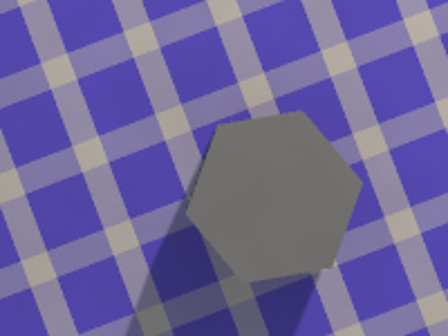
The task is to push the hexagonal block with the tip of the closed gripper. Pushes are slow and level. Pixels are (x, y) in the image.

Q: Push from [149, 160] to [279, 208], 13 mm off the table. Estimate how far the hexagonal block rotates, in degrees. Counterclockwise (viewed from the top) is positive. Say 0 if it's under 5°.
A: 24
